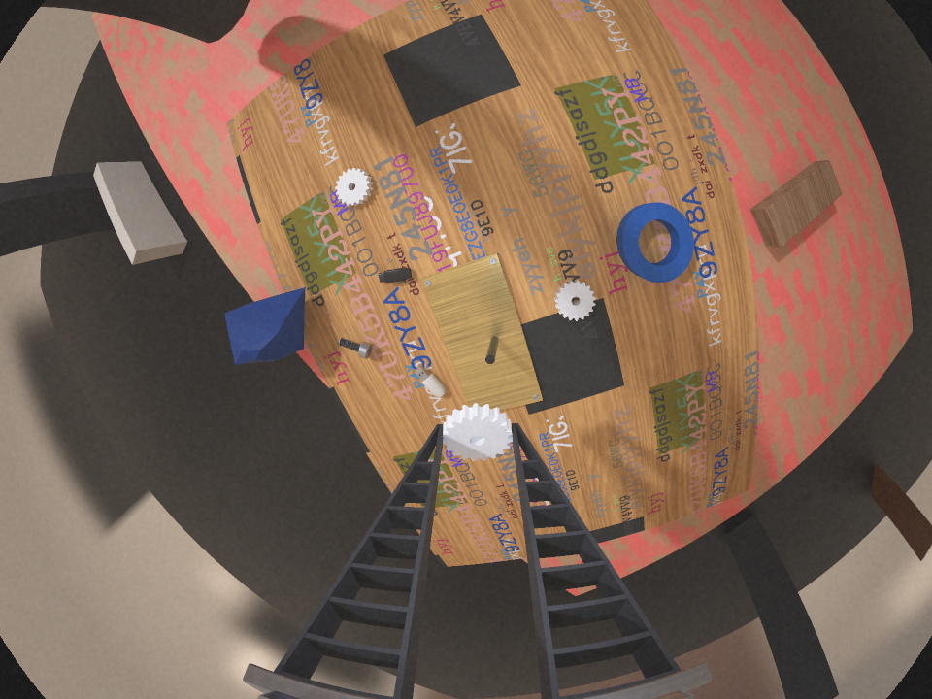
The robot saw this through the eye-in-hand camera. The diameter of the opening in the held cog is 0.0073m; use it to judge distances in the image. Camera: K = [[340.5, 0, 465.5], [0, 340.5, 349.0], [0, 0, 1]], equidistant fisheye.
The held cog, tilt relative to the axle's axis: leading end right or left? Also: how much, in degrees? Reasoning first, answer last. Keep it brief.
Leading end at (477, 427)
10 mm back along its center line: (477, 443)
If it were straight, that would be at (474, 439)
The difference has a component of 3.6 px right
At about 2.14 px/mm, that's 3.6 / 2.14 = 1.7 mm
Its rear end leans asin(1.7 / 10) = 10° that way, so its leading end points left
So: 10° left
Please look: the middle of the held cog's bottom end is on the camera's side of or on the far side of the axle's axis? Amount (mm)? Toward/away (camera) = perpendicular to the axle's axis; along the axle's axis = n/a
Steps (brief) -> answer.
Leading end at (477, 427), axle at (490, 360)
Gap along the axis ≈ 88.0 mm
Pushed straight on, it lands at (492, 360)
Its miss has a component of 0.2 px away from the camera
Scale that way ≈ 1.28 px/mm
Offset = 0.2 / 1.28 = 0.2 mm
So: 0.2 mm to the far side
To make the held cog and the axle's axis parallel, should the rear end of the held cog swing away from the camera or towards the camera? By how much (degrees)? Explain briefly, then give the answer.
Leading end at (477, 427)
10 mm back along its center line: (477, 443)
If it were straight, that would be at (474, 439)
The difference has a component of 3.7 px away from the camera
At about 1.71 px/mm, that's 3.7 / 1.71 = 2.2 mm
Its rear end leans asin(2.2 / 10) = 13° that way, so its leading end points towards the camera
So: 13° towards
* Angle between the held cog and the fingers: 13°
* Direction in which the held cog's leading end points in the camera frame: [0.02, -0.56, 0.83]
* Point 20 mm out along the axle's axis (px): (487, 371)
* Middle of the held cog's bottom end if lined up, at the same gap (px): (474, 426)
